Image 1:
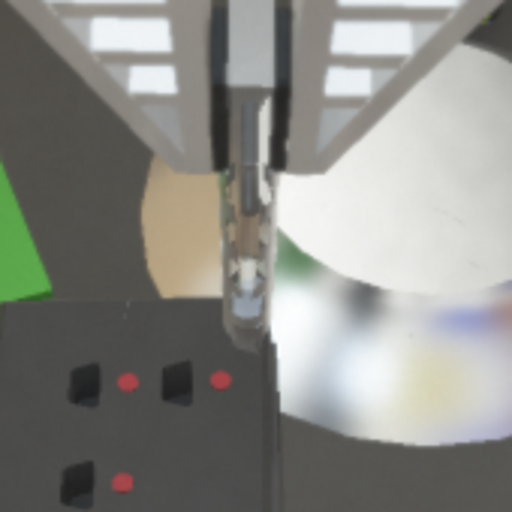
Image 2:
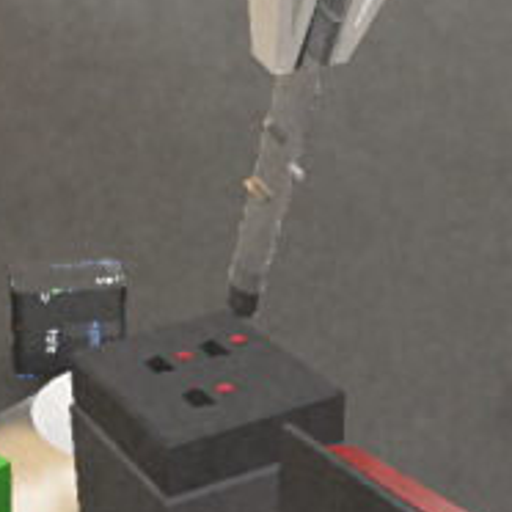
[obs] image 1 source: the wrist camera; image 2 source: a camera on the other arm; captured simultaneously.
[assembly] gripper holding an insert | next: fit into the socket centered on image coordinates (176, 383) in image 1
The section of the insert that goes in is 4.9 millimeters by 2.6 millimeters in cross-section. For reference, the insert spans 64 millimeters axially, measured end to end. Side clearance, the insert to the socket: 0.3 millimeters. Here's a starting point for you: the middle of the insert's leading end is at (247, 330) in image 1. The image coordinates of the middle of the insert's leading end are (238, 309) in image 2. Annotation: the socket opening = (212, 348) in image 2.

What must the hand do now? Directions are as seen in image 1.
Swing the insert's tail end 18° further from the camera, pivoting on its leading end. Move the insert 7.5 mm to the left and 3.5 mm nearer to the camera. Then slide it straight in.
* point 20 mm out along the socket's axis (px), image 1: (159, 259)
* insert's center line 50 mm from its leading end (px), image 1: (250, 114)
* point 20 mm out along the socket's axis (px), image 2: (209, 226)
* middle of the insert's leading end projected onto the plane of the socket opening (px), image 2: (239, 325)
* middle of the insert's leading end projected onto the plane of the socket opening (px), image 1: (248, 347)
